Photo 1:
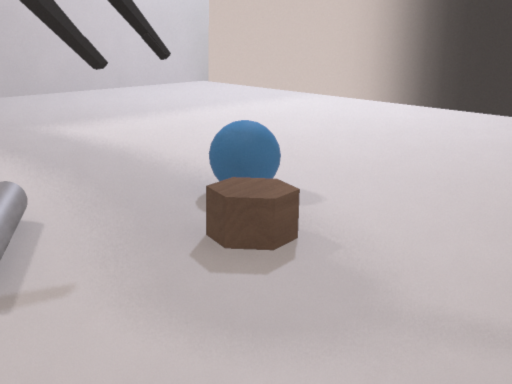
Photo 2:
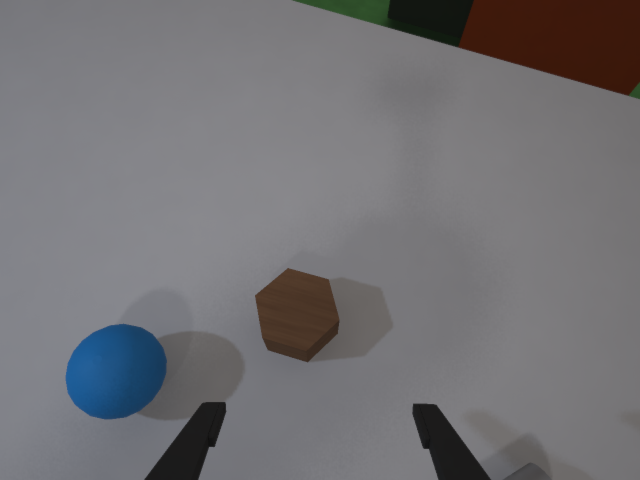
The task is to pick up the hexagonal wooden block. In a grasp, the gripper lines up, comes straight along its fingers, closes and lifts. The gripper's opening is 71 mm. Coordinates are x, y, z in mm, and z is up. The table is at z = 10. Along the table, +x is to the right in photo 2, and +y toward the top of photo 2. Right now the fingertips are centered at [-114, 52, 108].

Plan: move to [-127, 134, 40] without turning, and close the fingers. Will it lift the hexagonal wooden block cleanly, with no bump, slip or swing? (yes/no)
no

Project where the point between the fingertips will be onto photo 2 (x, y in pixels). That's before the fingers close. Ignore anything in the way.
[297, 279]

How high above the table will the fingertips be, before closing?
30 mm
